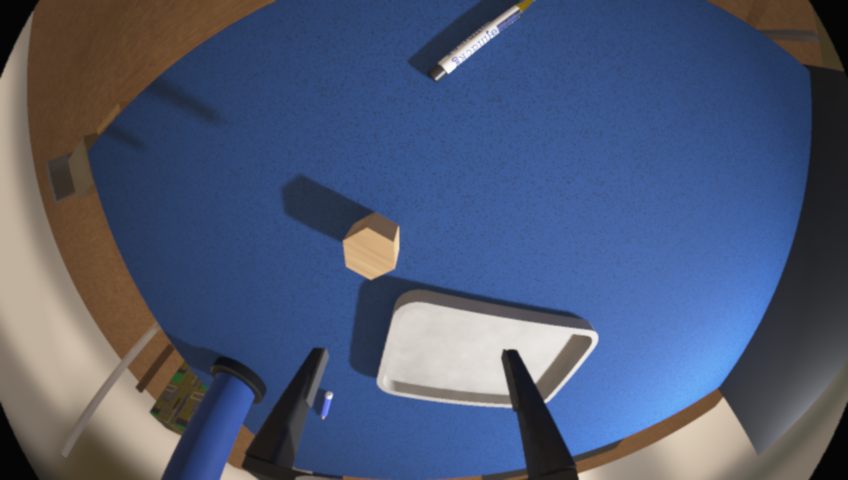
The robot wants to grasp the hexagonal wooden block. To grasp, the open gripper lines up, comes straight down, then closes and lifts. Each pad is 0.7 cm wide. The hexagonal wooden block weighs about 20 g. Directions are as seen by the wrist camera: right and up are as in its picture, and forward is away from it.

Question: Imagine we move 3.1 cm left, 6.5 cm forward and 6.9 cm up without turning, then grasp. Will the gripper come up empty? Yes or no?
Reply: Yes
